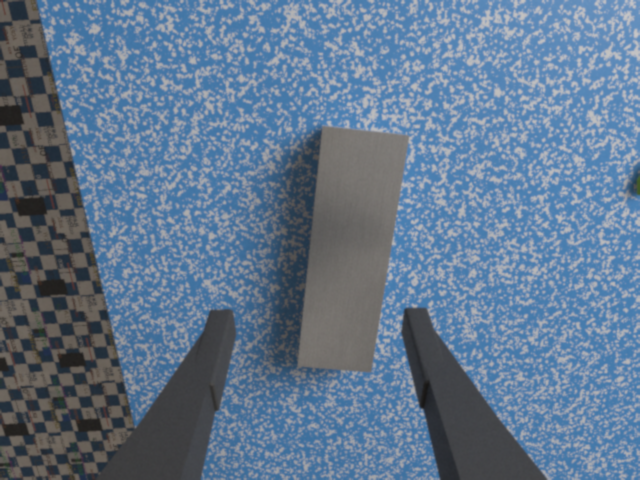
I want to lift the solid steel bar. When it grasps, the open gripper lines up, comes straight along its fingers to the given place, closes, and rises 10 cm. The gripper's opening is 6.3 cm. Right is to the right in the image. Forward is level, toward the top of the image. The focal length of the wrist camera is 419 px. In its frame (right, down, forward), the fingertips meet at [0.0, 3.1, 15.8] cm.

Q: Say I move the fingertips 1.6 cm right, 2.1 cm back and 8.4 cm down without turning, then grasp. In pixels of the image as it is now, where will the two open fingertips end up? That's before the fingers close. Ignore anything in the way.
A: [291, 287] and [399, 286]

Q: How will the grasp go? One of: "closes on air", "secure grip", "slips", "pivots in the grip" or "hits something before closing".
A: pivots in the grip

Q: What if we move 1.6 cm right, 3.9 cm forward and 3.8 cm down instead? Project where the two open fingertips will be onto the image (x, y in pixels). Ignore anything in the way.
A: [283, 200] and [427, 199]

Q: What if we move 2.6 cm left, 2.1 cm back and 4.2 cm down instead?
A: [201, 319] and [330, 318]
